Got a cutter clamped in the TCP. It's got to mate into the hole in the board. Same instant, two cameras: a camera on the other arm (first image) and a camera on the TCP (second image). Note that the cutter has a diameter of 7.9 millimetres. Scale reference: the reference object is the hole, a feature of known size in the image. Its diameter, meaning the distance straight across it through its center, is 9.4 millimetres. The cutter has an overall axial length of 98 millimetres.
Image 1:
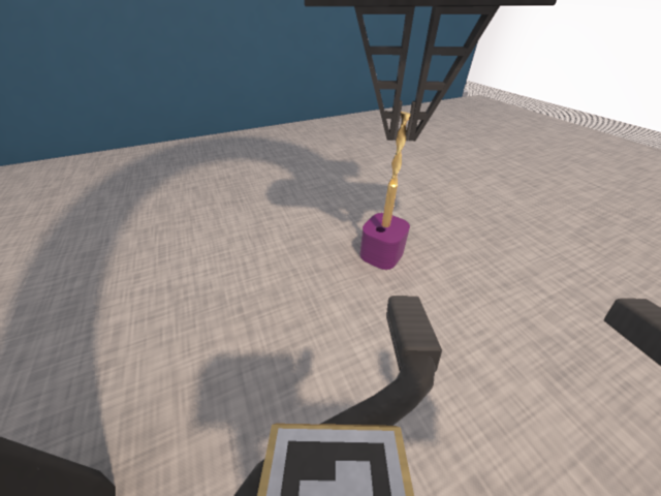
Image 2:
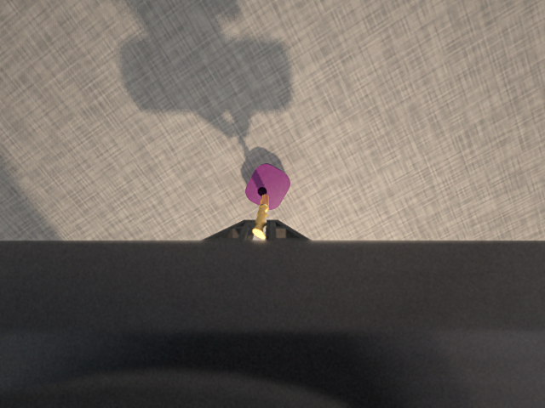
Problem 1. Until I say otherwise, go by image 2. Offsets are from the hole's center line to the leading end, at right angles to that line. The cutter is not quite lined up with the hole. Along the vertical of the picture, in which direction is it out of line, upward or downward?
Downward
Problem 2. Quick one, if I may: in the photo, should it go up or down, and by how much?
Up, 5.1 mm
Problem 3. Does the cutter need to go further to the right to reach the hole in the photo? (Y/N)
N
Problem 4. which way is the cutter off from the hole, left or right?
right
